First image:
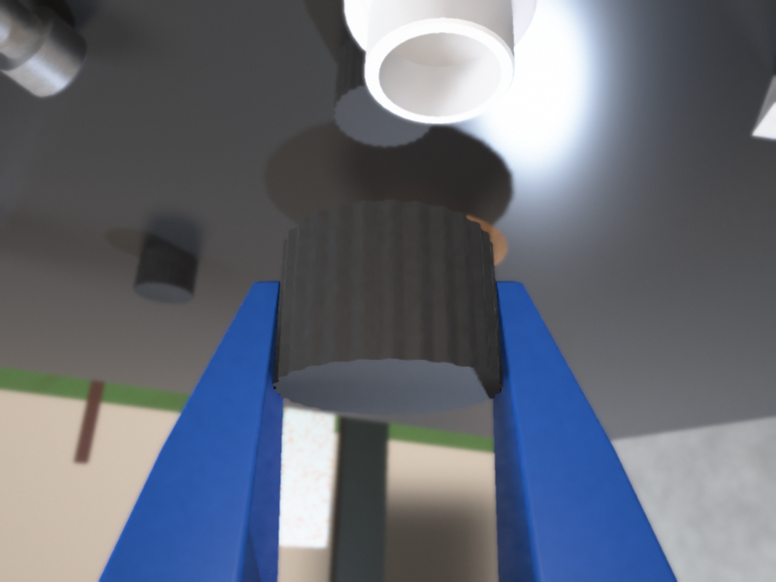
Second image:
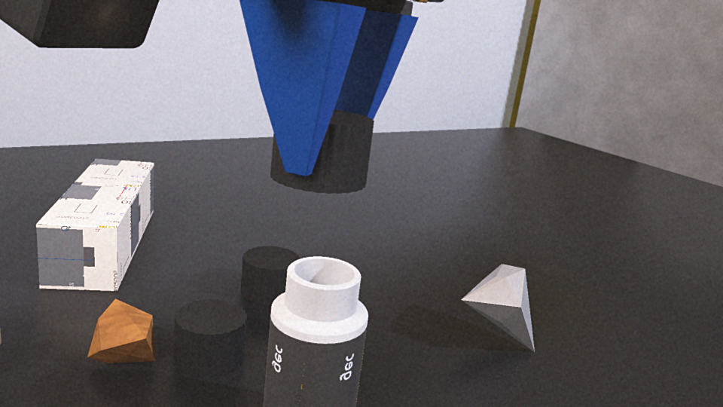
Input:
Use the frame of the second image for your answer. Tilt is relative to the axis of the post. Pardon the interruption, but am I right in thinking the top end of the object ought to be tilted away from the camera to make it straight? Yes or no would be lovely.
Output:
No
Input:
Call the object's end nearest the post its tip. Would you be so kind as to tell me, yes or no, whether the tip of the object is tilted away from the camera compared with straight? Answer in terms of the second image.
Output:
No
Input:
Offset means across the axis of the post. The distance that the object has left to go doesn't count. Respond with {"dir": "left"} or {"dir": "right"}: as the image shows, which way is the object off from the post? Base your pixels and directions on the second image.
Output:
{"dir": "left"}
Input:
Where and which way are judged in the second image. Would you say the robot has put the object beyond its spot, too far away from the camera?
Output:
No
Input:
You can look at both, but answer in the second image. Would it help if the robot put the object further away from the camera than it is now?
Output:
Yes
